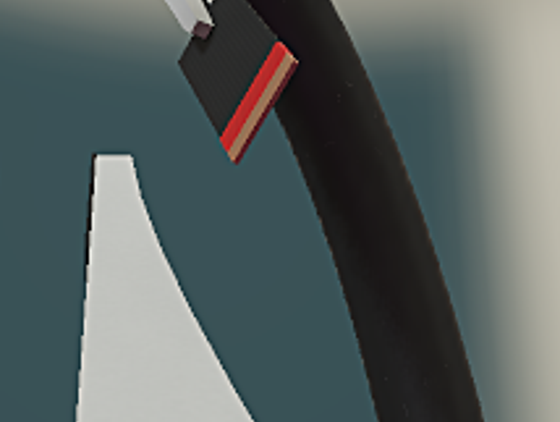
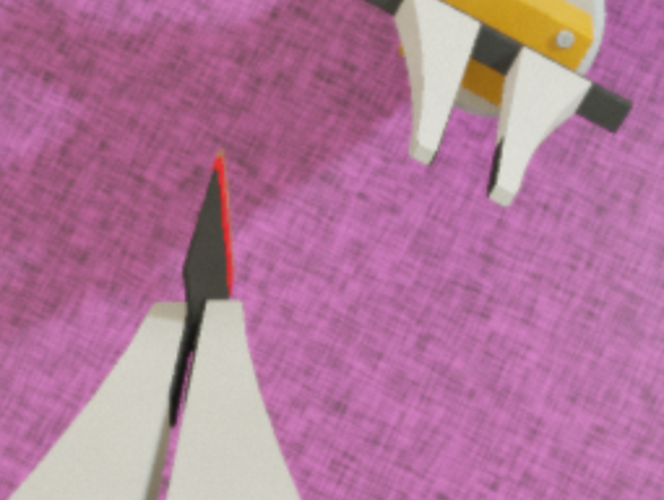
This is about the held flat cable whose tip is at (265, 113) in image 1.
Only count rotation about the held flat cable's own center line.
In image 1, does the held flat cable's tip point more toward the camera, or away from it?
Toward
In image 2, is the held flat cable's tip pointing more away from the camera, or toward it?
Away
